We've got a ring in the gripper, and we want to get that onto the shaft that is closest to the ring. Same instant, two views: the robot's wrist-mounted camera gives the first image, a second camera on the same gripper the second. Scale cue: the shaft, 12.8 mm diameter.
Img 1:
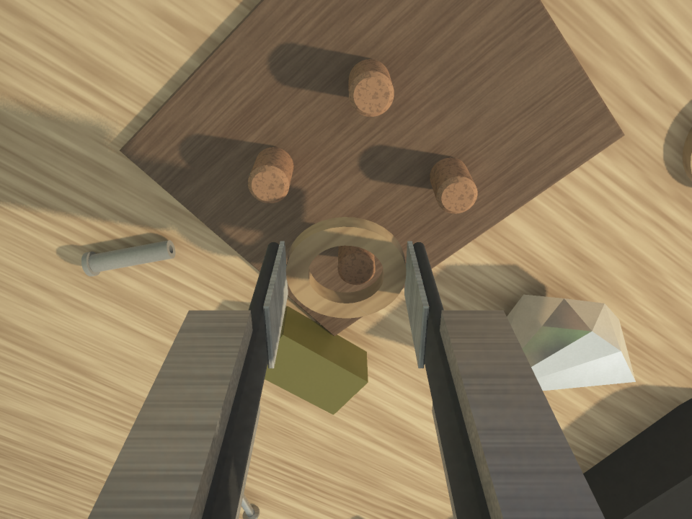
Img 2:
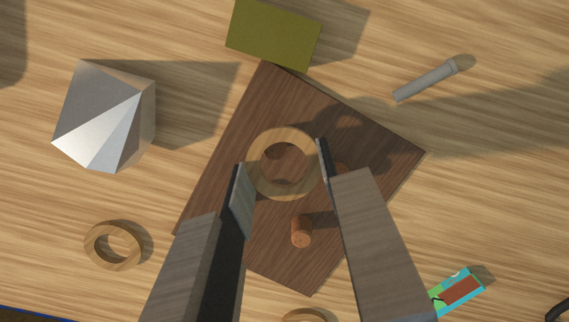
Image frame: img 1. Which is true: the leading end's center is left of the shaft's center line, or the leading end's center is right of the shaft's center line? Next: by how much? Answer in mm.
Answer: 3.4 mm left

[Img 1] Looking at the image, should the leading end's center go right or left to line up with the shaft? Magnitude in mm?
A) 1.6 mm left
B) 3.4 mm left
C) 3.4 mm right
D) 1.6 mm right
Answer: C

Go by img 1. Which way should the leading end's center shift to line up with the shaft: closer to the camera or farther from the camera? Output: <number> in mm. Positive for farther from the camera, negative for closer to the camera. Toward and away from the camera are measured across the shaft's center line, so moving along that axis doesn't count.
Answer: 6.3

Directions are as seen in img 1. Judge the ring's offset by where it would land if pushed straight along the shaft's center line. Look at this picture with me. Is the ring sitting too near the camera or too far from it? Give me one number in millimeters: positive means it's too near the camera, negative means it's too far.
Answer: +6.3 mm

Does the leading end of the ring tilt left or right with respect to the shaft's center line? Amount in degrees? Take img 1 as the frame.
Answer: 0°

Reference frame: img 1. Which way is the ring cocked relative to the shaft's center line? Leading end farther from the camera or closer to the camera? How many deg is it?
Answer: 7° closer

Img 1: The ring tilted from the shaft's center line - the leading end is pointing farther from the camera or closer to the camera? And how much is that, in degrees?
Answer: 7° closer
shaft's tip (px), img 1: [356, 271]
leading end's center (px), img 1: [346, 264]
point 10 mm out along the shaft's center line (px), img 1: [357, 288]
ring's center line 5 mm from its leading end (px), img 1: [346, 275]
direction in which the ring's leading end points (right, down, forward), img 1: [0.00, -0.63, 0.78]
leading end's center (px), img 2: [284, 162]
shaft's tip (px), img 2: [274, 149]
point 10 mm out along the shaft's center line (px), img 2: [273, 157]
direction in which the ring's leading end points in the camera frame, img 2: [0.06, -0.27, 0.96]
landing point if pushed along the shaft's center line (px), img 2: [284, 158]
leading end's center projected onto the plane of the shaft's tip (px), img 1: [346, 255]

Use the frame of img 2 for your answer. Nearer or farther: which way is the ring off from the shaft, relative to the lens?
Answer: Farther

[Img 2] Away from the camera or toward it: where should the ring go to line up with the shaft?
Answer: Toward it
